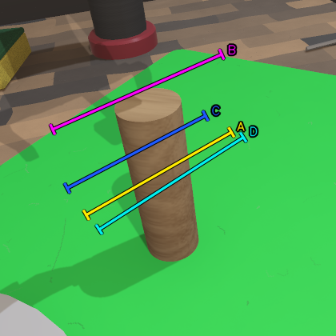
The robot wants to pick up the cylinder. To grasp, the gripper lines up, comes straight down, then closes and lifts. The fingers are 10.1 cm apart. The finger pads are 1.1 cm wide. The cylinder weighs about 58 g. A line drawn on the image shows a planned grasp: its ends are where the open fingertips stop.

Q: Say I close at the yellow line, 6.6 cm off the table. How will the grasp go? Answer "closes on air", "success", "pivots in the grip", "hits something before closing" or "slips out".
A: success
